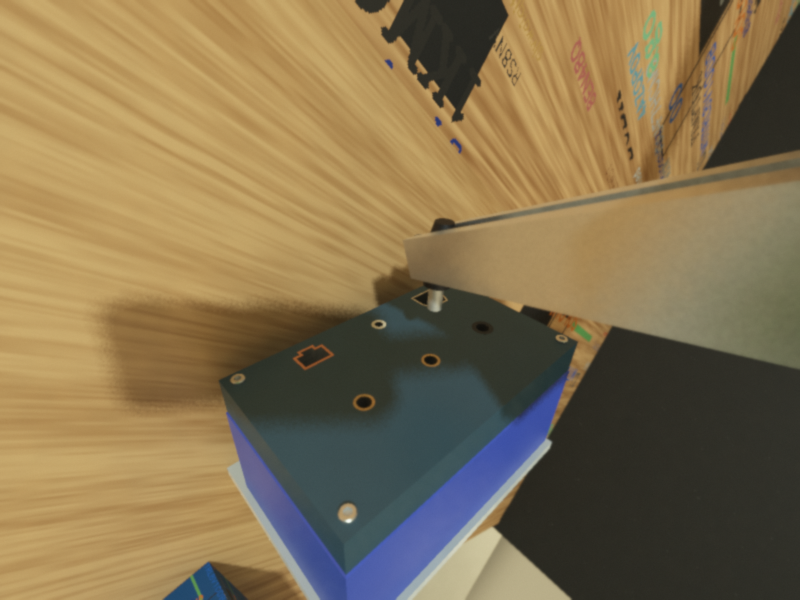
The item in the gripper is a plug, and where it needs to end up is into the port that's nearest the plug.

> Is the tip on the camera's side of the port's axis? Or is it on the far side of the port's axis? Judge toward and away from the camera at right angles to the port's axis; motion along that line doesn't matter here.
Camera's side
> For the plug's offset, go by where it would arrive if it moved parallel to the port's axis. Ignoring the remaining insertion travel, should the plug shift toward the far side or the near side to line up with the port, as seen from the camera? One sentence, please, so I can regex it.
It should shift toward the far side.
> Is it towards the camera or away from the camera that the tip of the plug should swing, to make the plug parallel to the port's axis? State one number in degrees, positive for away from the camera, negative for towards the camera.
2
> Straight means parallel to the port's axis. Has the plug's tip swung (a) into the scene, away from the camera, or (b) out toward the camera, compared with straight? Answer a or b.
b
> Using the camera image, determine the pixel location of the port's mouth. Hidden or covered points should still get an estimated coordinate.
(430, 360)
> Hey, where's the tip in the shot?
(434, 309)
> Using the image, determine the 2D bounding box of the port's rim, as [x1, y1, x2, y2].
[423, 355, 437, 365]
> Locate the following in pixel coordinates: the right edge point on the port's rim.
(437, 361)
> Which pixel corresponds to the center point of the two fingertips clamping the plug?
(431, 248)
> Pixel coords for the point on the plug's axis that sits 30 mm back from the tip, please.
(443, 234)
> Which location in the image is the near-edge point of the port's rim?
(430, 364)
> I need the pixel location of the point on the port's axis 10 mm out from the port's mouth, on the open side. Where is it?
(432, 341)
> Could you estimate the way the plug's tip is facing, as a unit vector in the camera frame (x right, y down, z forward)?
[-0.06, 0.86, 0.51]
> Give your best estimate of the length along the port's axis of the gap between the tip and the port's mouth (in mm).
27.2 mm
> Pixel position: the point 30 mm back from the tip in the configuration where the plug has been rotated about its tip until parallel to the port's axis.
(441, 235)
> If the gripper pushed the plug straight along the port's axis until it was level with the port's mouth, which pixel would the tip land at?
(428, 363)
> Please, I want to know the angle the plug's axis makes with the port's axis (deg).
2 degrees
